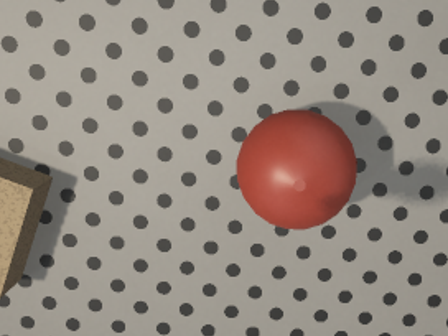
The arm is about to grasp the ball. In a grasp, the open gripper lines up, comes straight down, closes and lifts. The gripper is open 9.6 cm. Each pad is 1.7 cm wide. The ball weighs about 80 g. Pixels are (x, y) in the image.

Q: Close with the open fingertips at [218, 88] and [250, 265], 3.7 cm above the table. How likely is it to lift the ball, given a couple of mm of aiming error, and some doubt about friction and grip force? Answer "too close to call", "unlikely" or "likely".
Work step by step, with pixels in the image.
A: Way in: clear.
The fingers overlap it by 1.5 cm from their tips.
They meet a corner or a slope.
That's too steep for friction to hold.
Answer: unlikely
